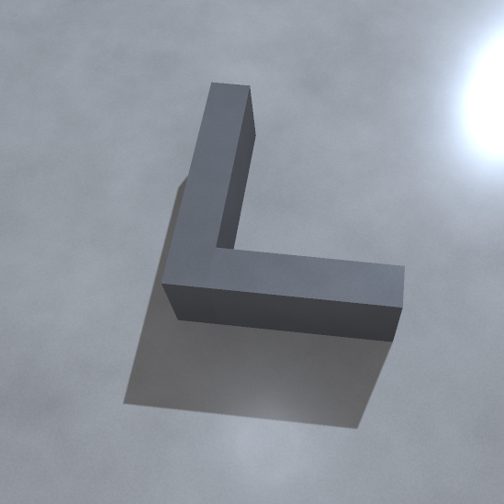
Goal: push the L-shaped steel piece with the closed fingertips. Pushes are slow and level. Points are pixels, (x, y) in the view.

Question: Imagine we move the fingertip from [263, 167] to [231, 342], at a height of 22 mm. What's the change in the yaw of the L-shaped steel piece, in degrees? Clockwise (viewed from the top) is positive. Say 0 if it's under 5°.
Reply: 0
